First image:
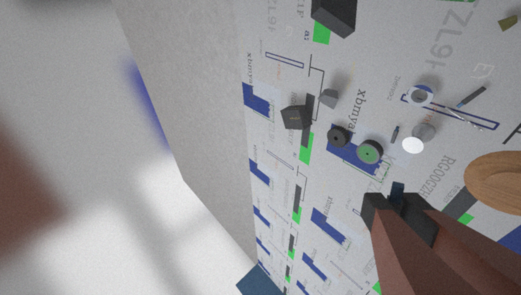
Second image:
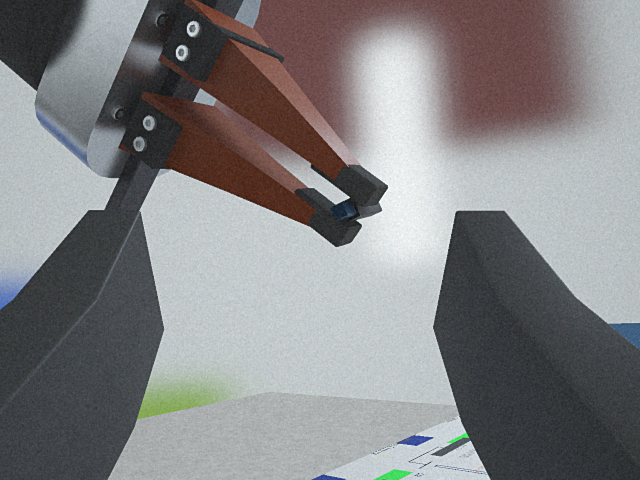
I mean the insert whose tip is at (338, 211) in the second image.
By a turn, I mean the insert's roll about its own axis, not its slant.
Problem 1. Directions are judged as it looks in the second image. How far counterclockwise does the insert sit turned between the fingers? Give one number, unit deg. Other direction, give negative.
-30
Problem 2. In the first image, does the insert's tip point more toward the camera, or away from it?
Toward
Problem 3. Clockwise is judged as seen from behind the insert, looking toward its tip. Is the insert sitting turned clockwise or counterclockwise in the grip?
Counterclockwise
